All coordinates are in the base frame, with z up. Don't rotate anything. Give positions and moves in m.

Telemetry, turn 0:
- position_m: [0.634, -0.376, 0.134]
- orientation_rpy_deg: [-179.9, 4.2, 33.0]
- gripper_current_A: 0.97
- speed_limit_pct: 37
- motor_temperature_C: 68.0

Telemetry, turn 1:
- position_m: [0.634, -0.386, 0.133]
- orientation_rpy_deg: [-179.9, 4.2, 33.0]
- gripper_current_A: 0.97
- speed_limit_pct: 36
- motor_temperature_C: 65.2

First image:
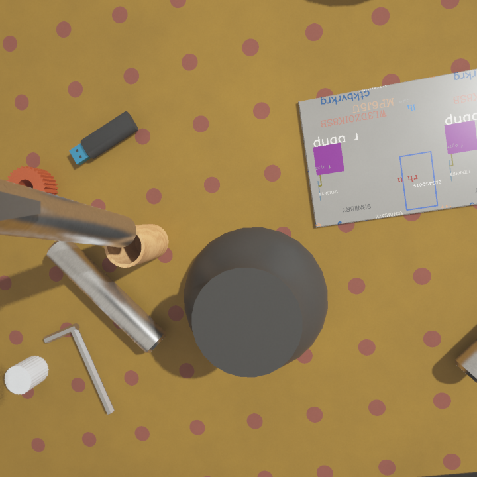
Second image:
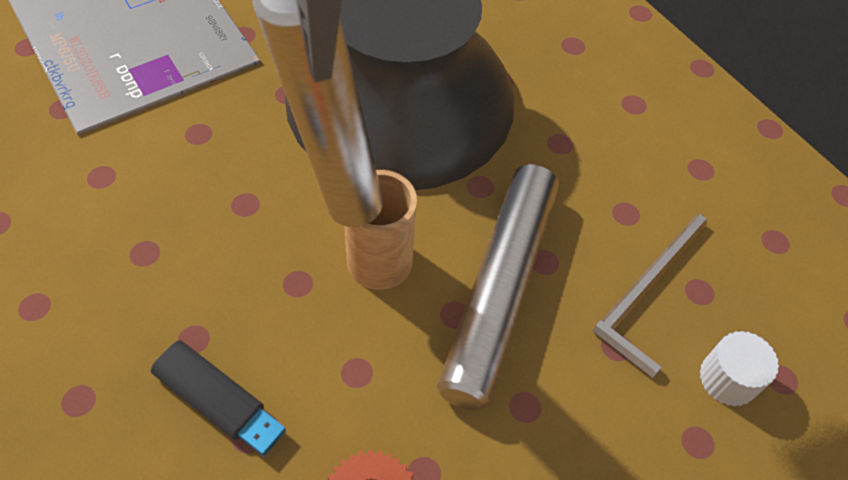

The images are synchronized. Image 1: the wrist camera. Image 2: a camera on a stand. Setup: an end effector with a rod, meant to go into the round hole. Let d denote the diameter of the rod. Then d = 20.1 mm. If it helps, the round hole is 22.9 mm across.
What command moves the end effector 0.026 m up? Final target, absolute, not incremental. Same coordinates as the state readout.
[0.634, -0.386, 0.159]
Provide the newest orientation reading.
[-179.9, 4.2, 33.0]
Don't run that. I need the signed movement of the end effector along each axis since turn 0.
[0.000, -0.010, -0.001]
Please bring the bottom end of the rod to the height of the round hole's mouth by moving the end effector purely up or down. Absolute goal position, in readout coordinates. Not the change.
[0.634, -0.386, 0.132]
